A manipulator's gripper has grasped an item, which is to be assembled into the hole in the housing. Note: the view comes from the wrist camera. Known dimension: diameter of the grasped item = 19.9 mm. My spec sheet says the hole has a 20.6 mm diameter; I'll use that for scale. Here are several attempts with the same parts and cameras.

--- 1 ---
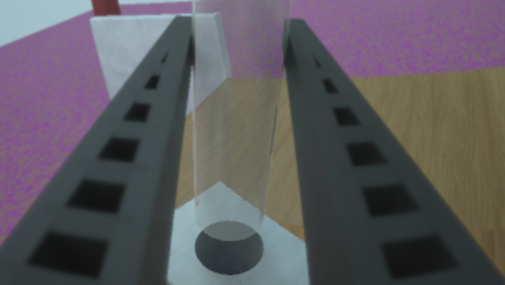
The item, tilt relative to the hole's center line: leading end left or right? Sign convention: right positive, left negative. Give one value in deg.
-1

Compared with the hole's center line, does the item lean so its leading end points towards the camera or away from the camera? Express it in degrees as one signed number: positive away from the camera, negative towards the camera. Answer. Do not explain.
0

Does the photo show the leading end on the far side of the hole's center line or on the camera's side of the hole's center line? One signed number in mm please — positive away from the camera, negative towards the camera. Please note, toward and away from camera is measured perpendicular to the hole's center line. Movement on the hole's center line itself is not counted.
5
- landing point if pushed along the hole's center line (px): (228, 233)
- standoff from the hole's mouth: 10 mm

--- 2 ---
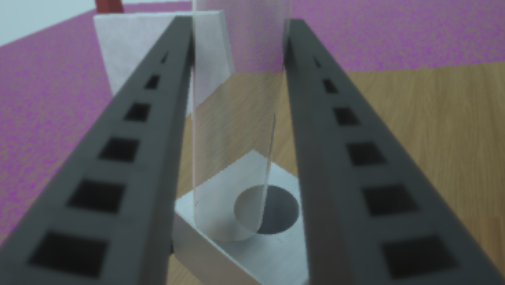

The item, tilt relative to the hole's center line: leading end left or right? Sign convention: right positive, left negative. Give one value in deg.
-1

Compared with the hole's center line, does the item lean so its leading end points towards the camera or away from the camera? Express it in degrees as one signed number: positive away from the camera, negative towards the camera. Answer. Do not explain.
-1

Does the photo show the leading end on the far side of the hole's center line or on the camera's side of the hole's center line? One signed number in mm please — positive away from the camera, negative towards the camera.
-9
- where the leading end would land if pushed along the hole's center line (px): (227, 228)
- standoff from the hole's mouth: 6 mm
